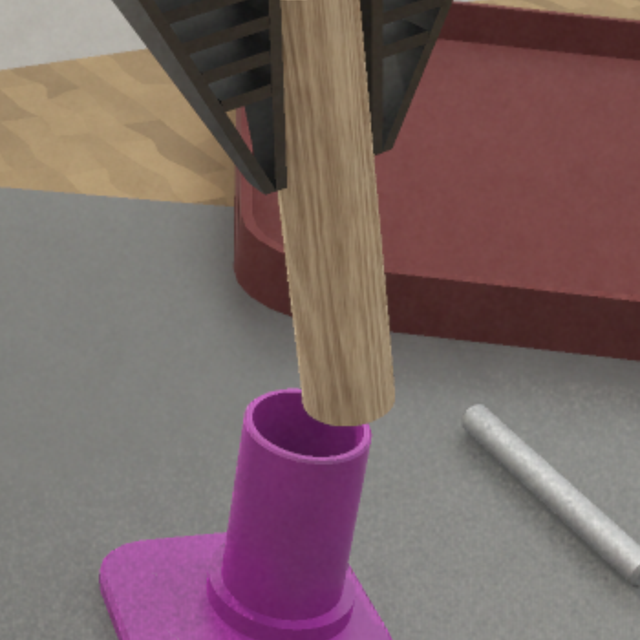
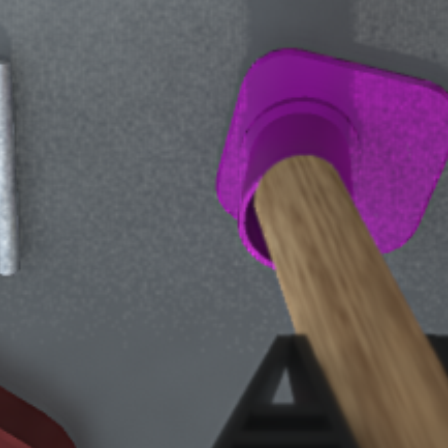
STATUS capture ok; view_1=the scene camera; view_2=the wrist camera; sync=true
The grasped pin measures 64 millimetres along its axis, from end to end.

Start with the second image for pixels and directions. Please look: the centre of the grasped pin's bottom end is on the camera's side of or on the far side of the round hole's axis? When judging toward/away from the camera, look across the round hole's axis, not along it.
Camera's side
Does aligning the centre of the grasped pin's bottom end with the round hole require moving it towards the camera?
No
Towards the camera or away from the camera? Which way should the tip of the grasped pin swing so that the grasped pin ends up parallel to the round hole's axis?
Away
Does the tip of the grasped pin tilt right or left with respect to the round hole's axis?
Left
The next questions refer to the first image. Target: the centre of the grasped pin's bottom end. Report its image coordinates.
(348, 398)
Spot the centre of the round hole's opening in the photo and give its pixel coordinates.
(307, 423)
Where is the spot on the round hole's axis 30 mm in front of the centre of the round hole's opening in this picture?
(337, 247)
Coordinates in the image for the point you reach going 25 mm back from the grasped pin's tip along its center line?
(333, 247)
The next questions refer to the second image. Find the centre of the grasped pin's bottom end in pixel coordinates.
(298, 195)
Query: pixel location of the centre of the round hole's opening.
(295, 220)
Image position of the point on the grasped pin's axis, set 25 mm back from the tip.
(336, 285)
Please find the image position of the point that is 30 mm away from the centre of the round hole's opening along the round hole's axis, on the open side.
(290, 307)
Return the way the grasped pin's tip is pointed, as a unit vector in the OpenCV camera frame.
[0.00, -0.59, 0.81]
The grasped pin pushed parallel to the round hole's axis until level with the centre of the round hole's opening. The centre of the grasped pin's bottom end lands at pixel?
(299, 173)
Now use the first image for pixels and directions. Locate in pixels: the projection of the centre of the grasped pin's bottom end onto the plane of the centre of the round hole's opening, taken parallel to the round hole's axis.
(339, 453)
